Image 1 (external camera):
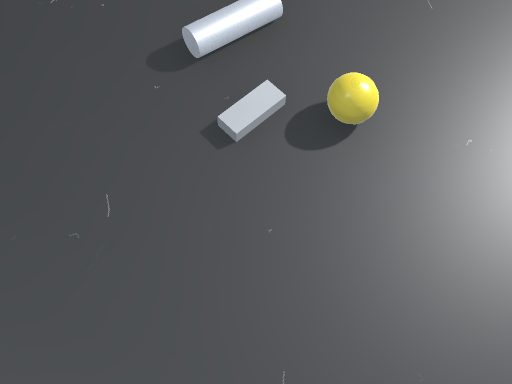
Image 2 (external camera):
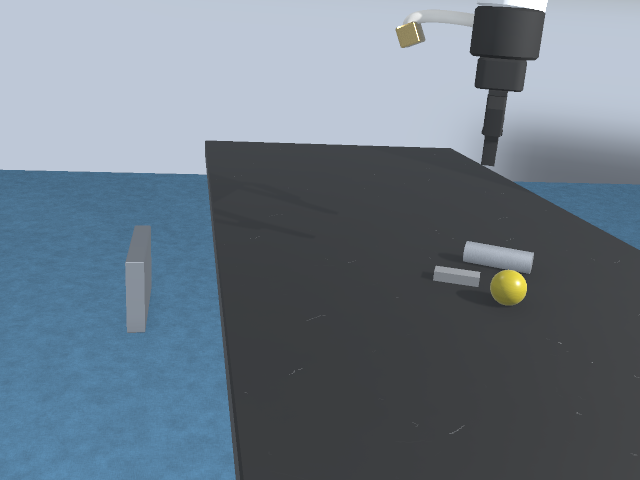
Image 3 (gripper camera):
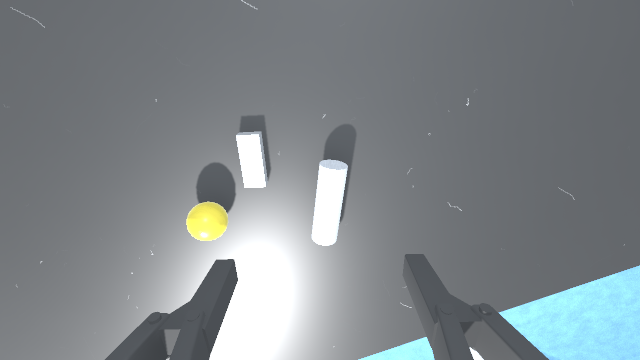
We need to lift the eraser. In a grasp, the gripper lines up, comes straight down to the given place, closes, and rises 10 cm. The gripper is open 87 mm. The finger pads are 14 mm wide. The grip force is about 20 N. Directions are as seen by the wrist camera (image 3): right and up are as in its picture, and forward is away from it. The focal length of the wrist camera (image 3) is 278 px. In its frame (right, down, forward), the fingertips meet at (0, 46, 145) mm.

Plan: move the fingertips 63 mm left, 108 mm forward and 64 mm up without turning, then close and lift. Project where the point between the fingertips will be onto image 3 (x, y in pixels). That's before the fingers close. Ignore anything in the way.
(250, 160)

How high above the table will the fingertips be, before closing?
9 mm

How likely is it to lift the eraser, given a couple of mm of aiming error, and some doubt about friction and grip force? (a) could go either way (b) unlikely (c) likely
a

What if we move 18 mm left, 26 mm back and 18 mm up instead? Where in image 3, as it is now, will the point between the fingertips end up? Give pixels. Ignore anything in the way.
(276, 244)
